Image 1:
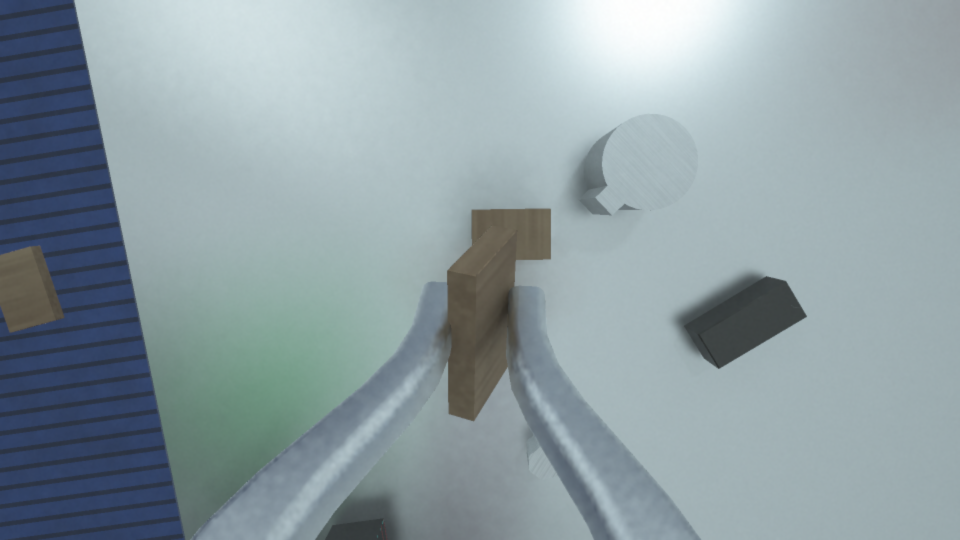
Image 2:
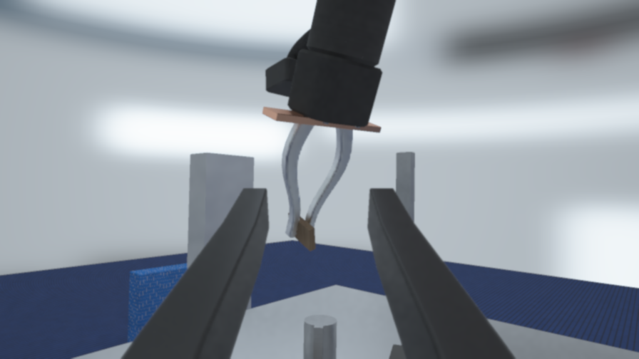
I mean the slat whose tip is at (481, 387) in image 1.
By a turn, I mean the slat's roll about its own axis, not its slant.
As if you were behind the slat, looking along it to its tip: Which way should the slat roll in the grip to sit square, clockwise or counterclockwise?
Counterclockwise
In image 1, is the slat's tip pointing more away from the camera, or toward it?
Away
